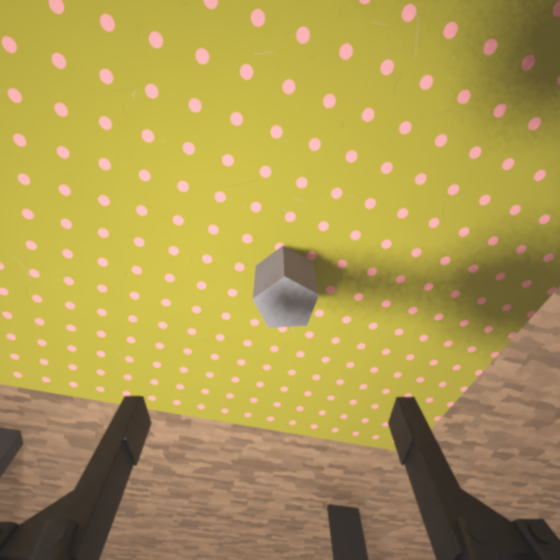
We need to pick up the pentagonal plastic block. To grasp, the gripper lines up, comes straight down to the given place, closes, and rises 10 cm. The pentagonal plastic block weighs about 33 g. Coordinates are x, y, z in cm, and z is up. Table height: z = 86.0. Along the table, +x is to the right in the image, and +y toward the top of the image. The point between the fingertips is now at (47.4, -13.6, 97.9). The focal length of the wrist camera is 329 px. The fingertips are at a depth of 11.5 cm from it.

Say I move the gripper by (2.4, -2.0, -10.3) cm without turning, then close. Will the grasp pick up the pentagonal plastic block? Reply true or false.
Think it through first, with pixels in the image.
Open fingertips: (243, 289) and (374, 291)
Their height above the table: 1.6 cm
Way in: clear.
The fingers overlap it by 2.2 cm from their tips.
Width at the pads: 3.5 cm
Once gripped, the pads press on it about 20° from head-on.
Weight: about 33 g
Center of mass: (285, 287), 0.4 cm horizontally from the middle of where it's gripped
The pads can hold that.
Answer: true
